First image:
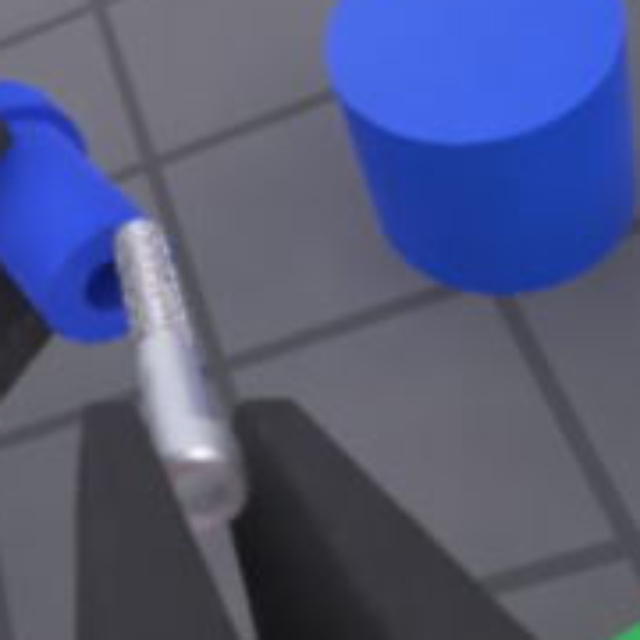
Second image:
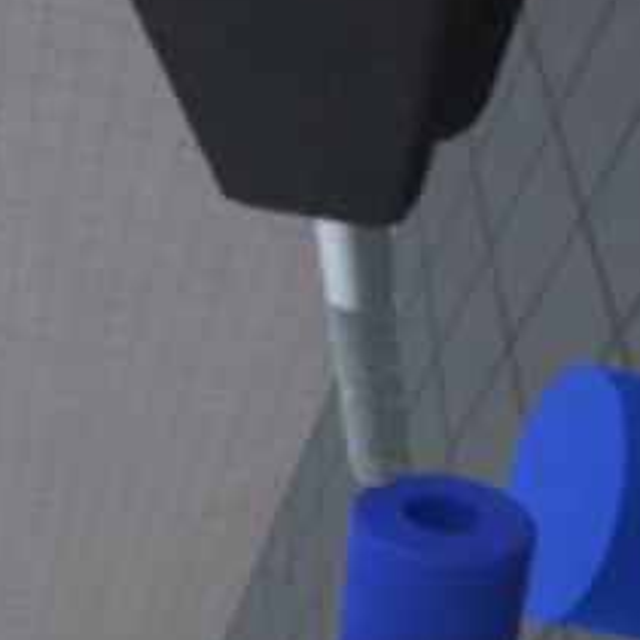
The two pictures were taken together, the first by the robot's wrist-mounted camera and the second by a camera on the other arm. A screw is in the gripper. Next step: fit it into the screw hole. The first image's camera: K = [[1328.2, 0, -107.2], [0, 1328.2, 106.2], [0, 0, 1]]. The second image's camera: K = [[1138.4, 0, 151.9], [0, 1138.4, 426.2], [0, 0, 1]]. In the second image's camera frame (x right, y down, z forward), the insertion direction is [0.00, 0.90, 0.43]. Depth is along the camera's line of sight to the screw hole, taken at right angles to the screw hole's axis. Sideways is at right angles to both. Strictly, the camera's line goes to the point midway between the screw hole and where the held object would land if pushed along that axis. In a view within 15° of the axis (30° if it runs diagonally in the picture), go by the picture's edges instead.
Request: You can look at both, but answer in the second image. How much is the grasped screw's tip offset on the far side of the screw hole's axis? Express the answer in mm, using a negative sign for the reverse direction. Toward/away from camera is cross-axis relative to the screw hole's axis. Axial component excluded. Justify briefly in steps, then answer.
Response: The second image: tip at [381, 464], screw hole at [442, 512]
The first image: tip at [139, 241], screw hole at [111, 285]
Let g be the gap along the axis, d the offset away from the second image's camera, and s the offset to the right in the second image
s ≈ -4.1 mm
In the second image it looks 2.6 mm out along the axis: 0.88 g + 0.48 d + 0.02 s = 2.6
In the first image it looks 3.8 mm across the axis (right is positive): 0.95 d - 0.32 s = 3.8
Solving: g = 1.6 mm, d = 2.6 mm
So: +2.6
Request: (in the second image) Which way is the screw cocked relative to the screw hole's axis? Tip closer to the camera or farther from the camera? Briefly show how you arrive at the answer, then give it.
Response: If it were straight, the screw would be seen about 63° from end-on
It's seen about 43° from end-on
Its back end leans 63 - 43 = 20° closer to the camera, so its tip points farther from the camera
So: Farther
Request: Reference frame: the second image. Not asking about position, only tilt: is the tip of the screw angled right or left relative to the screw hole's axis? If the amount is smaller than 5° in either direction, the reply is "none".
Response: Right
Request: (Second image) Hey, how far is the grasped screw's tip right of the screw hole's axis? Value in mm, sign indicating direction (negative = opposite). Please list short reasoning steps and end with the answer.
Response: Tip at [381, 464], screw hole at [442, 512]
Gap along the axis ≈ 1.6 mm
Pushed straight in, it lands at [379, 485]
Its miss has a component of 65.4 px left
Scale that way ≈ 15.84 px/mm
Offset = 65.4 / 15.84 = 4.1 mm
So: -4.1
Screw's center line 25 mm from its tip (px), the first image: [188, 459]
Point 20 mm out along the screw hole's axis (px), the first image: [254, 444]
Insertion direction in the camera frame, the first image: [-0.33, -0.42, 0.85]
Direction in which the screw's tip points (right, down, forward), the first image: [0.05, -0.43, 0.90]
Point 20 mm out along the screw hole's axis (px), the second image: [481, 201]
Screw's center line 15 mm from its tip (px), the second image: [359, 284]
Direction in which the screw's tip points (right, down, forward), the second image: [0.22, 0.70, 0.68]
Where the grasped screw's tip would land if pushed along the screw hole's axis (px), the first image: [129, 231]
